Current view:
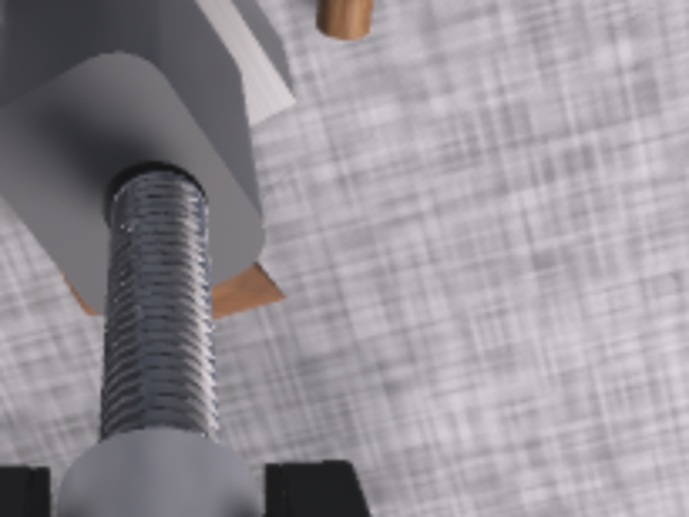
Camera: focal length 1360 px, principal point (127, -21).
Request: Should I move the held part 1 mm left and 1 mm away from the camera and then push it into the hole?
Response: Yes. It's already straight, so go ahead.
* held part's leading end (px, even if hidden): (159, 210)
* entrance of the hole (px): (154, 206)
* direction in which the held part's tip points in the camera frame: [0.02, -0.40, 0.92]
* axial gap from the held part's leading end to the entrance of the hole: 3 mm
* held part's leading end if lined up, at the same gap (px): (154, 216)
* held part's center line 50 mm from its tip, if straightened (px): (165, 423)
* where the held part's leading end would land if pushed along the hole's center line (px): (158, 200)
